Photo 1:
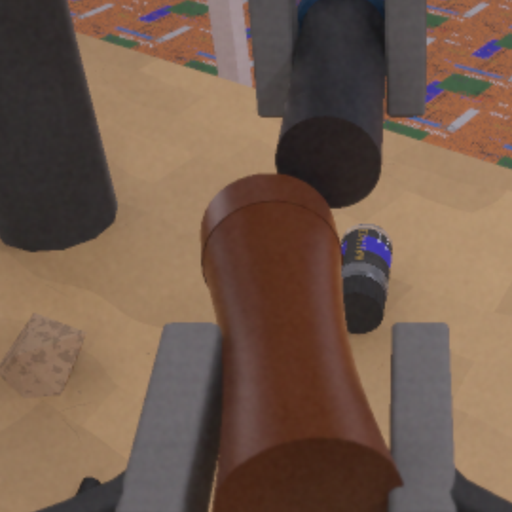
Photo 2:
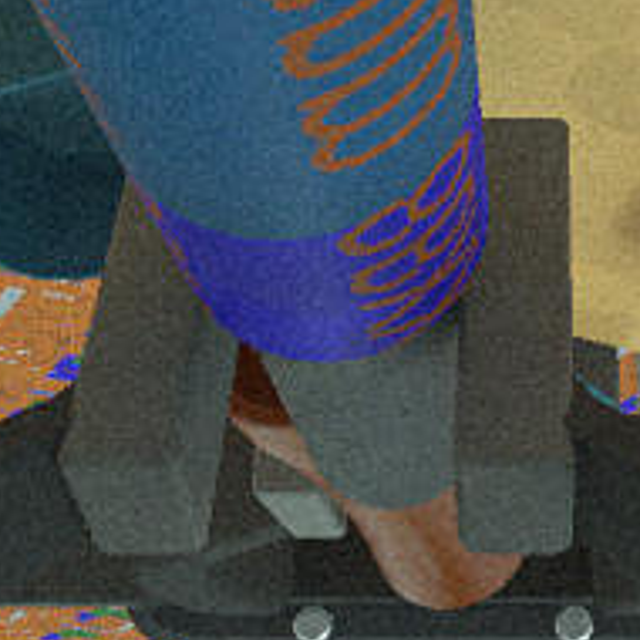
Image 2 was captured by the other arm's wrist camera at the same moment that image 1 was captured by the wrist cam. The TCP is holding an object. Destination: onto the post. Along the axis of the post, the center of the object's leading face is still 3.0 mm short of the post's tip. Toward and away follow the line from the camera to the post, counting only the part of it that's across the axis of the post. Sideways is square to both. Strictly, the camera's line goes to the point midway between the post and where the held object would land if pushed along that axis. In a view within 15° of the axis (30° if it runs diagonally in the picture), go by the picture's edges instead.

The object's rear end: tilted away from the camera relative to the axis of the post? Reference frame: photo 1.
No

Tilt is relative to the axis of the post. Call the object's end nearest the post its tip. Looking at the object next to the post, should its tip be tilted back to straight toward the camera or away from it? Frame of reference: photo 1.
Its tip should be tilted back toward the camera.

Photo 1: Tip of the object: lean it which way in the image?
Right

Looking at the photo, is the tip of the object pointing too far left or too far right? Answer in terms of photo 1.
It's pointing too far left.

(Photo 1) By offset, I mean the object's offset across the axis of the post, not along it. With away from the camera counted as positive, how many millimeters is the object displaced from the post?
11.3 mm

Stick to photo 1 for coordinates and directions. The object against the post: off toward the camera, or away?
away
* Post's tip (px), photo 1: [328, 164]
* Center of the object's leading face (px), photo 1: [268, 233]
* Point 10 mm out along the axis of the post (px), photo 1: [323, 206]
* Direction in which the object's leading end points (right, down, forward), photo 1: [-0.19, -0.61, 0.77]
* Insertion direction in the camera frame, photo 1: [0.01, -0.71, 0.71]
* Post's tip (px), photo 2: [394, 420]
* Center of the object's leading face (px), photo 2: [297, 324]
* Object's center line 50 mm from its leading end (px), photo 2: [443, 518]
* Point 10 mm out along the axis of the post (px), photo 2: [404, 453]
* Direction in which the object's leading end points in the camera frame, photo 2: [-0.20, -0.52, -0.83]
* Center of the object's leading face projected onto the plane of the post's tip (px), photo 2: [292, 311]
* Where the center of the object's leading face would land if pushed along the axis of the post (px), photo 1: [271, 221]

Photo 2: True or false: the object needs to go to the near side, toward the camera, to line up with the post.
True
